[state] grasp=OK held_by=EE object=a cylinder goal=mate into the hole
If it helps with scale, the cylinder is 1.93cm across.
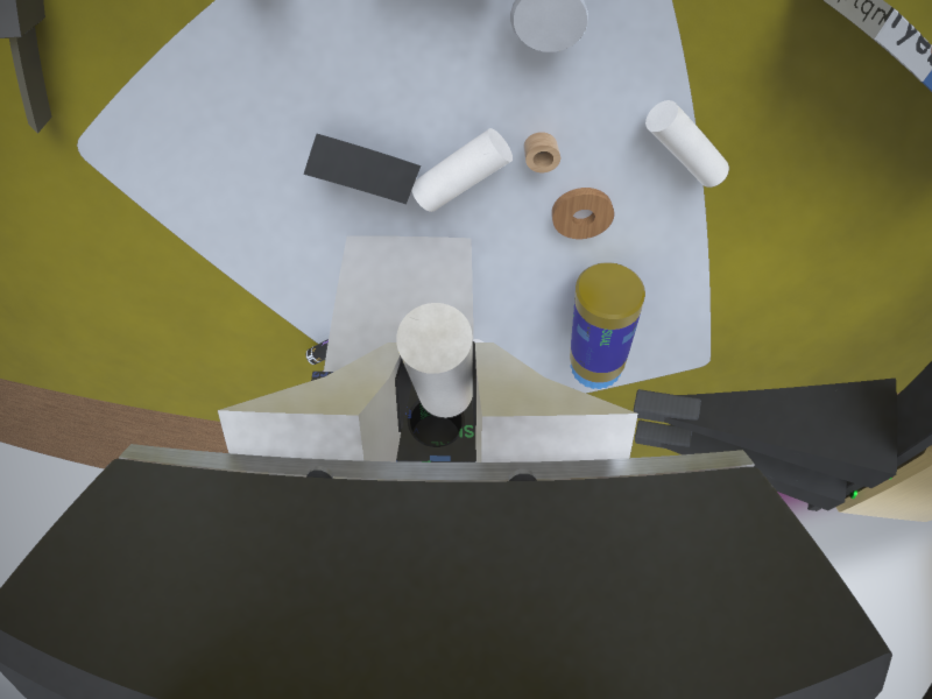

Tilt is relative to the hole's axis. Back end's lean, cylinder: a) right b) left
b

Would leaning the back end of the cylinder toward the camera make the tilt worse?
Yes

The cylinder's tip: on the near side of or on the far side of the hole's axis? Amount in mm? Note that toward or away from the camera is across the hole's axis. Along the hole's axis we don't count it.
near side, 3 mm

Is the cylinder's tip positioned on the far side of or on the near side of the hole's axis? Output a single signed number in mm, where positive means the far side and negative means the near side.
-3

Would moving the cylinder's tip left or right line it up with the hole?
left

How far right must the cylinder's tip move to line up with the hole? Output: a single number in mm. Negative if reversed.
-3
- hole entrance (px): (436, 420)
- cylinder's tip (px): (445, 390)
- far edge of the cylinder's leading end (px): (446, 364)
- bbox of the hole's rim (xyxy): [410, 396, 462, 444]
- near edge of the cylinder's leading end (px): (444, 417)
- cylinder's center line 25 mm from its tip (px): (440, 368)
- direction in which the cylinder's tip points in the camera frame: [0.02, 0.35, 0.94]
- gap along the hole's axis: 35 mm
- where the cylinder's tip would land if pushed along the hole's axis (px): (443, 426)
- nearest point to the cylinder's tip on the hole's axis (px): (437, 382)
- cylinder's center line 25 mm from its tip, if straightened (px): (448, 355)
